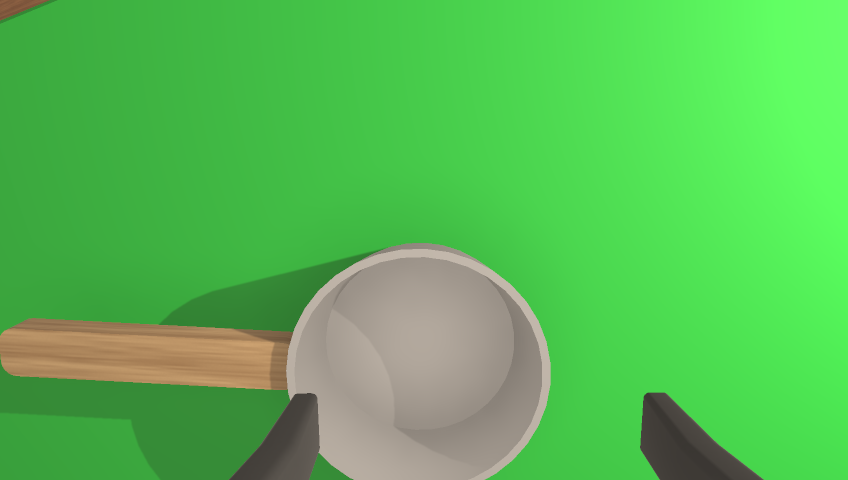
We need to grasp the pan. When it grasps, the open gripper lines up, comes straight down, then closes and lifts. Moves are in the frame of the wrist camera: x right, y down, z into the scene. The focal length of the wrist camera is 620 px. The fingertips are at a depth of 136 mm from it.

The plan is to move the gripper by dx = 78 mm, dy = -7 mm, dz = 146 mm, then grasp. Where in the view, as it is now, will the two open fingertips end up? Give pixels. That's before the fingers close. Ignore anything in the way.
[543, 313] and [699, 312]

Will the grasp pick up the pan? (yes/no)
no

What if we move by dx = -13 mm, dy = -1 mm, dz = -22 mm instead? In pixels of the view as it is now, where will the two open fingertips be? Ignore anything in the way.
[229, 452] and [614, 452]

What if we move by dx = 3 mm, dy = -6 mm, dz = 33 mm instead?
[350, 367] and [610, 366]

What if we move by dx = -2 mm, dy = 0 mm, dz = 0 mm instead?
[309, 423] and [632, 422]

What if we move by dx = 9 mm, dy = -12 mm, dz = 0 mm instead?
[359, 368] and [682, 367]

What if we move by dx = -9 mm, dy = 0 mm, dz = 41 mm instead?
[311, 381] and [560, 380]

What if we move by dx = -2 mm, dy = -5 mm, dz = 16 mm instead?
[322, 385] and [611, 384]

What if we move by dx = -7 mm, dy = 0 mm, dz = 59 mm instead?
[327, 368] and [552, 367]

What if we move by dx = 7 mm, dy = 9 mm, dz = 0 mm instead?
[349, 462] and [673, 462]
